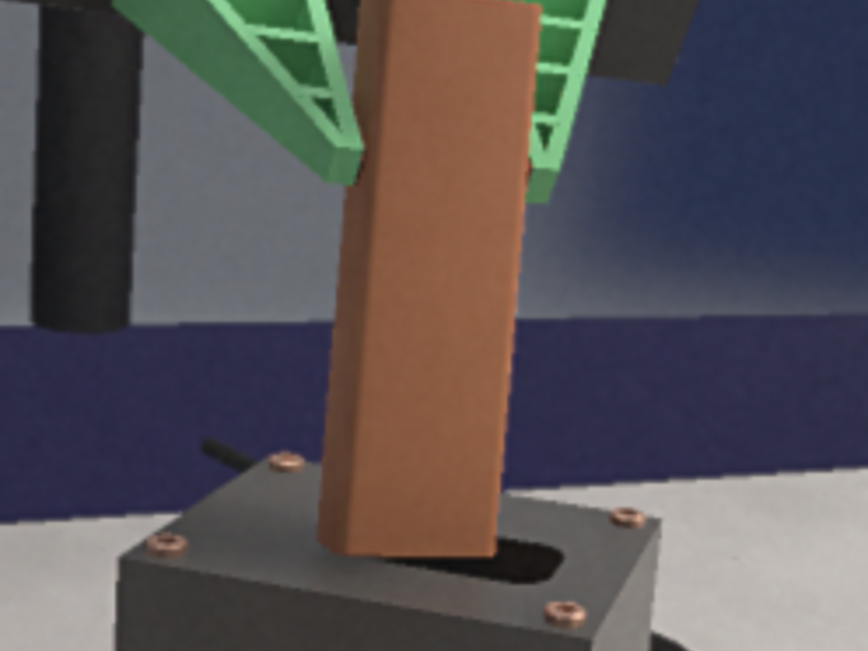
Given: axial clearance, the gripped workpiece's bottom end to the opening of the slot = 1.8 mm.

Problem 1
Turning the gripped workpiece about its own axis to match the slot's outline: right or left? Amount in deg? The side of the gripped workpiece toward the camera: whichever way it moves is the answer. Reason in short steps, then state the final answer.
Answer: Across its bottom, its midline runs from (324, 547) to (483, 548)
Matched to the slot, that would run from (326, 537) to (486, 558)
So it's rolled about 35° right
So: 35 deg left
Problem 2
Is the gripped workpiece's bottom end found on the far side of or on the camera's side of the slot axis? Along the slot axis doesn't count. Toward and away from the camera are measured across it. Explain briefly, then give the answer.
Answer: Bottom at (405, 548), slot at (457, 551)
Gap along the axis ≈ 1.8 mm
Pushed straight in, it lands at (404, 558)
Its miss has a component of 10.6 px towards the camera
Scale that way ≈ 2.1 px/mm
Offset = 10.6 / 2.1 = 5.0 mm
So: camera's side
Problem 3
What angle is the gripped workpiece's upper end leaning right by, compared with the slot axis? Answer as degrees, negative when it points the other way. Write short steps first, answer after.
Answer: Bottom at (405, 548)
50 mm back along its center line: (431, 236)
If it were straight, that would be at (429, 240)
The difference has a component of 1.5 px right
At about 6.41 px/mm, that's 1.5 / 6.41 = 0.2 mm
Its upper end leans asin(0.2 / 50) = 0° that way
So: 0
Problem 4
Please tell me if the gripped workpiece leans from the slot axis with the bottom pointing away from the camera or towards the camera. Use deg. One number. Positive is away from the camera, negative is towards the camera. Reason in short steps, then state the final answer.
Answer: If it were straight, the gripped workpiece would be seen about 70° from end-on
It's seen about 79° from end-on
Its upper end leans 79 - 70 = 9° away from the camera, so its bottom points towards the camera
So: -9
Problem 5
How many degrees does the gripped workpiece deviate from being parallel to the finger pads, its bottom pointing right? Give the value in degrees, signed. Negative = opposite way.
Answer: 0
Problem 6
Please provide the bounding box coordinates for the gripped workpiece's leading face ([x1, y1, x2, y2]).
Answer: [312, 538, 498, 557]
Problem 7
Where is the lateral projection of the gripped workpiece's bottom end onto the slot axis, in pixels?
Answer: (458, 541)
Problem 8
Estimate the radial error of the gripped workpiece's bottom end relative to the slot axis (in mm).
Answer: 9.9
